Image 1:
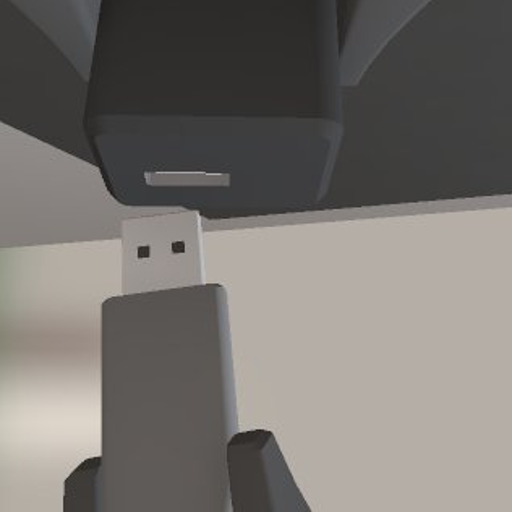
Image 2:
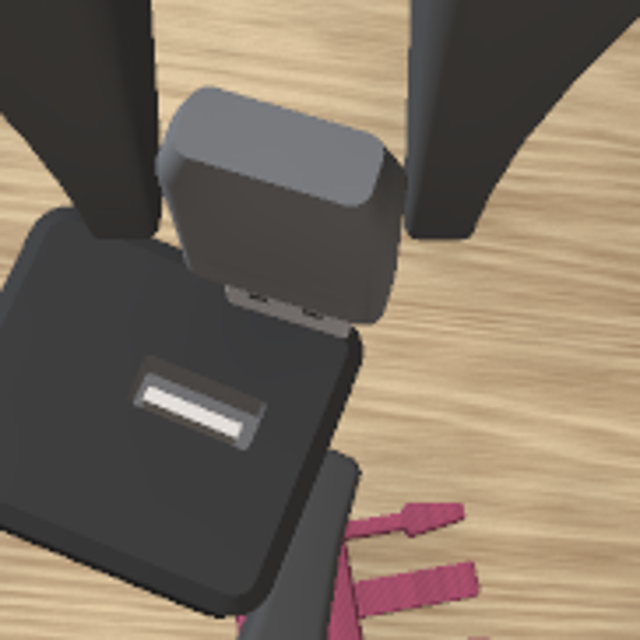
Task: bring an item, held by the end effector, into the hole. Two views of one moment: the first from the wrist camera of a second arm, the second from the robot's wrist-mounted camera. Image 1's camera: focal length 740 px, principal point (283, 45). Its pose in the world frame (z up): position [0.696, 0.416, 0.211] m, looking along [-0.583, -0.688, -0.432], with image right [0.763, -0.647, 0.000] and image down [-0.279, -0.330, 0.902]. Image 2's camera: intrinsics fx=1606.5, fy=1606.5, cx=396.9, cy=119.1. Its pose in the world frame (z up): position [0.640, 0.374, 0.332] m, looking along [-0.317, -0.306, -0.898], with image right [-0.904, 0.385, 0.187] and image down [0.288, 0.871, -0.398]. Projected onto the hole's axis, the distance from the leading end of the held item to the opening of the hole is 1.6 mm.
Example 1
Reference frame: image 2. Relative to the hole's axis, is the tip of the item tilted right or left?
Right

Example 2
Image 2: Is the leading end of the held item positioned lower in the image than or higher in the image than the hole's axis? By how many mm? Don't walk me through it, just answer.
Higher, 9.8 mm

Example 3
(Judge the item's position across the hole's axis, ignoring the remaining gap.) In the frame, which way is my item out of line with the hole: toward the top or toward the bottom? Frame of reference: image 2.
top

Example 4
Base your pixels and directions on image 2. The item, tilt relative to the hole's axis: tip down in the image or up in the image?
Down

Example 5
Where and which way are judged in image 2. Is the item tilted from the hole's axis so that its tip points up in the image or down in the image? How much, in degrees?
Down, 3°

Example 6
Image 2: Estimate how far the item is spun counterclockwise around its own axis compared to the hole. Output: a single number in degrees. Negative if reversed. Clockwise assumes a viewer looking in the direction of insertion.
4

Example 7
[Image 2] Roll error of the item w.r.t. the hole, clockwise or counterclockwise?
Counterclockwise

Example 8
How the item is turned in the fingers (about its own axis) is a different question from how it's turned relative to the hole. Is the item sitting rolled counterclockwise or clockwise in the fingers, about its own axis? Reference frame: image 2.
Clockwise

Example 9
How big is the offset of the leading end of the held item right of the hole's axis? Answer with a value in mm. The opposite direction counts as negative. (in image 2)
8.9

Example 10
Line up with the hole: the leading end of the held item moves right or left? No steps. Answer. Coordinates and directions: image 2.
Left

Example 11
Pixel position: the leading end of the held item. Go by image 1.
(161, 218)

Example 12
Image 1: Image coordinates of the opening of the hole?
(188, 179)

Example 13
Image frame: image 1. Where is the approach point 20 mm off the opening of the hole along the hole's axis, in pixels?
(179, 321)

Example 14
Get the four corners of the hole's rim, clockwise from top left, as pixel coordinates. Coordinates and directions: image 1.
(143, 172), (230, 173), (230, 185), (147, 185)

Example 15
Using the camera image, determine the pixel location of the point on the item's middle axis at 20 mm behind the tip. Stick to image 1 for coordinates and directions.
(167, 351)

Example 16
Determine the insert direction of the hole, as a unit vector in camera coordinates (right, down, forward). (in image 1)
[-0.01, -0.84, 0.54]

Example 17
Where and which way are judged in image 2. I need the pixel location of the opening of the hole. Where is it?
(196, 401)

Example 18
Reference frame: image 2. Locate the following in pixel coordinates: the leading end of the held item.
(294, 299)

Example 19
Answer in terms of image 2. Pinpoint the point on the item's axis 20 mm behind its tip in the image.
(288, 240)

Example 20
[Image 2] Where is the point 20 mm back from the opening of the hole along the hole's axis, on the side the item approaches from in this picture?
(202, 369)

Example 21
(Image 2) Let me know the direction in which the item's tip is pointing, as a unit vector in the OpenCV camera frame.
[-0.04, 0.35, 0.93]

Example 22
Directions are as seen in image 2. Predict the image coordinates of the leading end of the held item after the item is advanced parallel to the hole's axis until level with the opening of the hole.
(293, 302)

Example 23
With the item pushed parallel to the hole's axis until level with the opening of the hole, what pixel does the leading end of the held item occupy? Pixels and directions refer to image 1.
(162, 208)
